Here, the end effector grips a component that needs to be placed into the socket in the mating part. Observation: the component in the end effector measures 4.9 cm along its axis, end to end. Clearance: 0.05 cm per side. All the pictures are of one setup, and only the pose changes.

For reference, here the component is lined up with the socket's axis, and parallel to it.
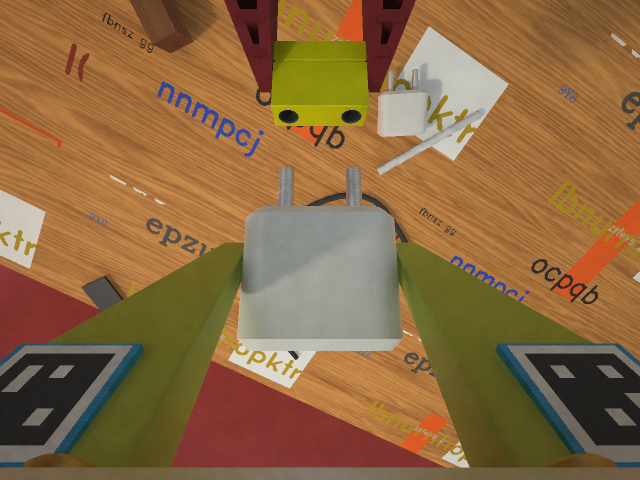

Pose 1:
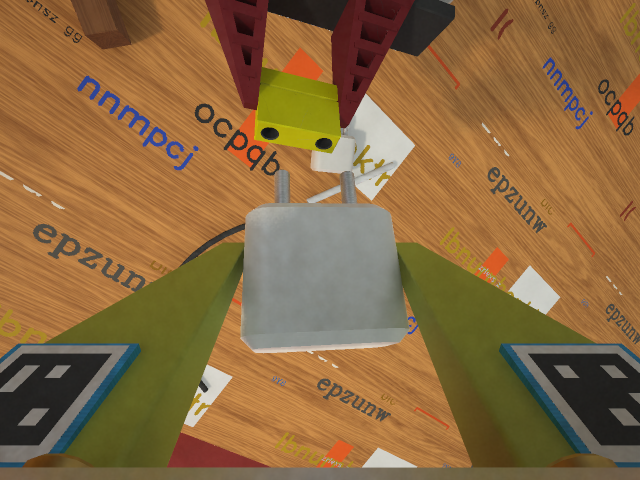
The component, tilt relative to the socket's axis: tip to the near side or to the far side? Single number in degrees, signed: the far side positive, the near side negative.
+0.3
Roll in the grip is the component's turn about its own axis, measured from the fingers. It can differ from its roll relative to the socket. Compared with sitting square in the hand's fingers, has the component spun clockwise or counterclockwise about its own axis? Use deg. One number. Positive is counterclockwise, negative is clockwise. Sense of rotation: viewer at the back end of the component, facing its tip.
-6.2
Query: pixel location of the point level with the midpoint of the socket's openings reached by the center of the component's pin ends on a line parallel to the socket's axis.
(313, 121)

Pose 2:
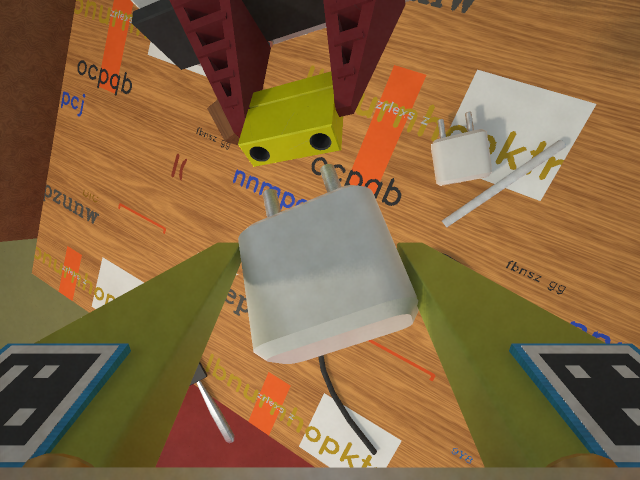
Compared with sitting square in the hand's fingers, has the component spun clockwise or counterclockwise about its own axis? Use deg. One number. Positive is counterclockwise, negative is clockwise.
+18.5
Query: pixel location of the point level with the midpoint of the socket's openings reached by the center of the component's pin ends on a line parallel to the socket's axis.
(299, 168)

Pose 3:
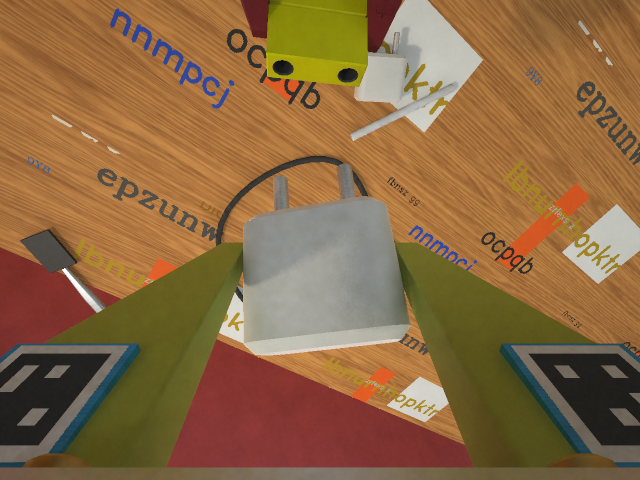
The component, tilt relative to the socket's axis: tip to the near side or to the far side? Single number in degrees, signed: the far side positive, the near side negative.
+11.5
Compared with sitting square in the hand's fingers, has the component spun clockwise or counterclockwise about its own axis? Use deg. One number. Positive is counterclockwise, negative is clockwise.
+9.6
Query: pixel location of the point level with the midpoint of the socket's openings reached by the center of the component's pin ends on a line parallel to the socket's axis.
(313, 85)

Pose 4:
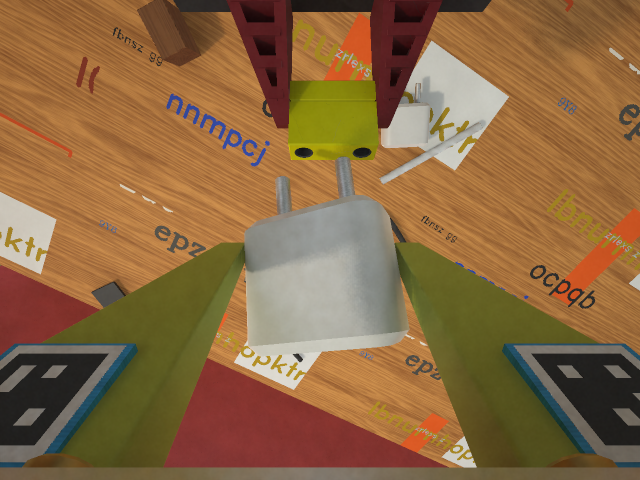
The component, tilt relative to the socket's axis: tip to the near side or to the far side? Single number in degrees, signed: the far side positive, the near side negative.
+0.1
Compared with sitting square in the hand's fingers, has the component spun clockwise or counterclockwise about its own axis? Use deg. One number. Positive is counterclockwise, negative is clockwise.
+23.9
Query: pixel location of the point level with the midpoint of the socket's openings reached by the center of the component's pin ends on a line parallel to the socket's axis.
(311, 134)

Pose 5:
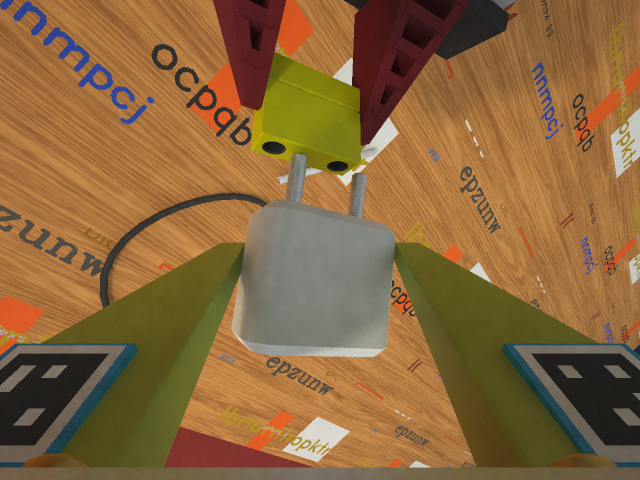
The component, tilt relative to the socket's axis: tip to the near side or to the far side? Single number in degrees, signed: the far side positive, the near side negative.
-5.7
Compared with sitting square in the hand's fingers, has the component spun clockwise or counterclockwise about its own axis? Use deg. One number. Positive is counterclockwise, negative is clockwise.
-26.6
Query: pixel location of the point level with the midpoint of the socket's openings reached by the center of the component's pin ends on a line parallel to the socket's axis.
(331, 162)

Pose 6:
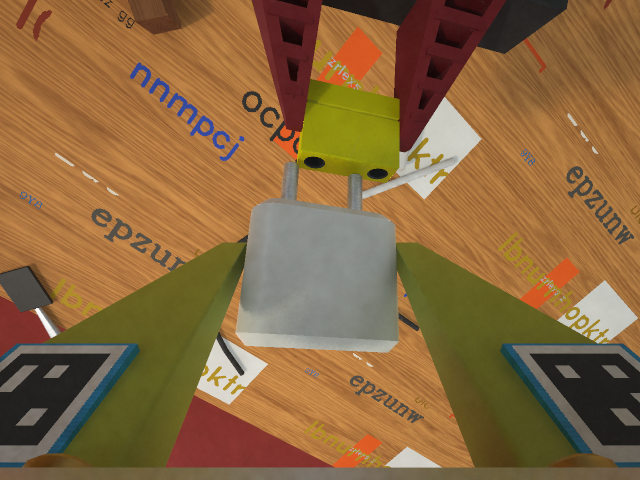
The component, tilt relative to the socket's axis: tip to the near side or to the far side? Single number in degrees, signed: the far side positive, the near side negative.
+1.0
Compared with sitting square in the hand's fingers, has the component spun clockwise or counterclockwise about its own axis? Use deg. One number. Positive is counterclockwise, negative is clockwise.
-14.4
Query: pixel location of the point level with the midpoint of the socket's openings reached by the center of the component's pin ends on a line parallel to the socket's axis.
(324, 166)

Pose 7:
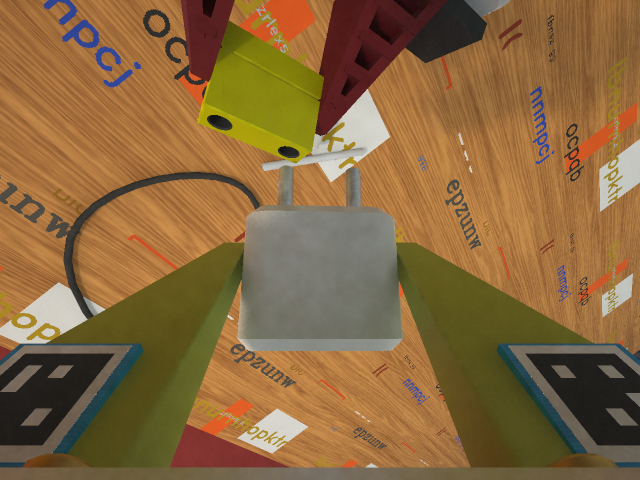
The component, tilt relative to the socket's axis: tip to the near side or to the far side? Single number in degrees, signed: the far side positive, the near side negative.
+4.0
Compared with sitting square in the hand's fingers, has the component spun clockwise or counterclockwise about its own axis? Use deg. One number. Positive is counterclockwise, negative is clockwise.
-2.9
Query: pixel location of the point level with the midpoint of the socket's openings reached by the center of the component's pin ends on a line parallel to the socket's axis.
(320, 164)
